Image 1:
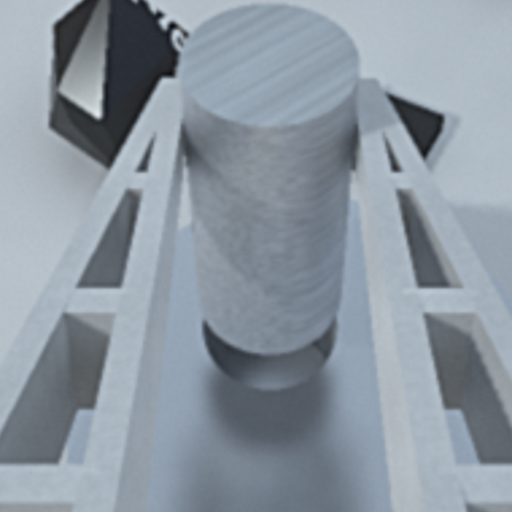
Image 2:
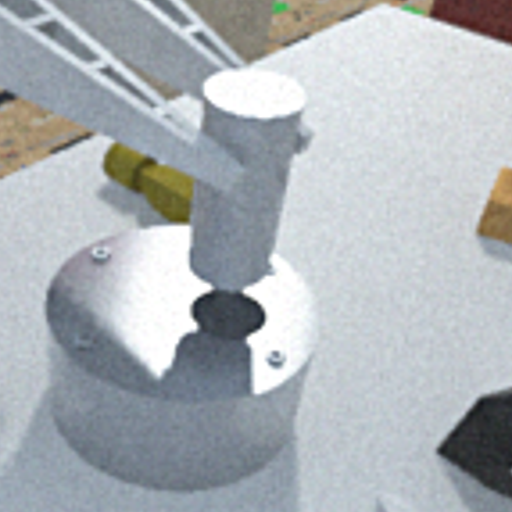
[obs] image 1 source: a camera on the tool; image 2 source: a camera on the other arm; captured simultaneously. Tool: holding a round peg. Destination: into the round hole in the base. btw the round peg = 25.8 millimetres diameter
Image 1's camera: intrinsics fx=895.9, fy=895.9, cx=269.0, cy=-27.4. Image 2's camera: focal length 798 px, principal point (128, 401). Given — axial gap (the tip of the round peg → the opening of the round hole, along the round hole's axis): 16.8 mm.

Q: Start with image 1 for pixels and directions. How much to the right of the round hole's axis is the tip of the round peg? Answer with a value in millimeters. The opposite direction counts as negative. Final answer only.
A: 0

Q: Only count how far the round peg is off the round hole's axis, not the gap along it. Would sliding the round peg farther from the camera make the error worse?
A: No

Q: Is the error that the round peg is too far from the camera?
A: No
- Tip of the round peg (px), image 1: (269, 286)
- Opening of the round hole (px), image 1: (270, 323)
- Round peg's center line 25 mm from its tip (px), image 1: (269, 194)
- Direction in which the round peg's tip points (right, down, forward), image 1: [0.00, 0.80, 0.60]
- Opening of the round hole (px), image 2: (228, 312)
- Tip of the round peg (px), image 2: (227, 264)
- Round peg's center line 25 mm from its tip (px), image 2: (239, 192)
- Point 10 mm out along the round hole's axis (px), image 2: (232, 287)
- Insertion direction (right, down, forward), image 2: [-0.04, 0.70, 0.72]
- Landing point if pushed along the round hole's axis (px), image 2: (220, 307)
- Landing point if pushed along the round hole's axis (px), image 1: (269, 339)
